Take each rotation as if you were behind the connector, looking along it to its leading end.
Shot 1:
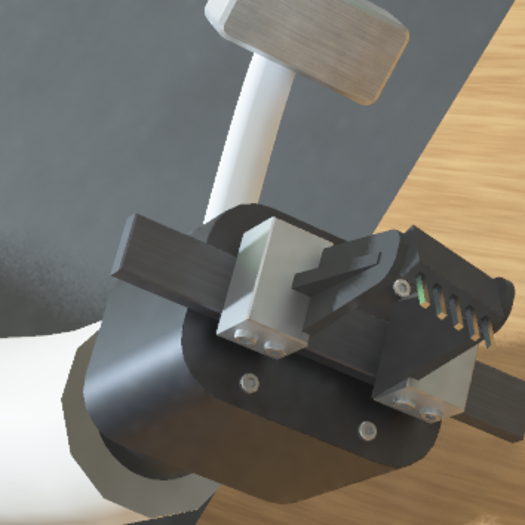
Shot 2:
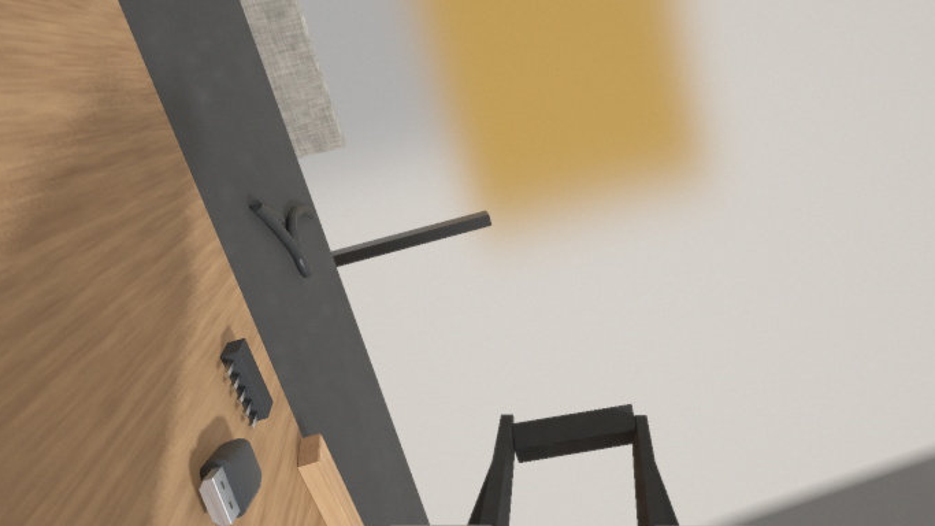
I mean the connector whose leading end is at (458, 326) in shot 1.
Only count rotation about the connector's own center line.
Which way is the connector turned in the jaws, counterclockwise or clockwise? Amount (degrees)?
counterclockwise, 10.0°
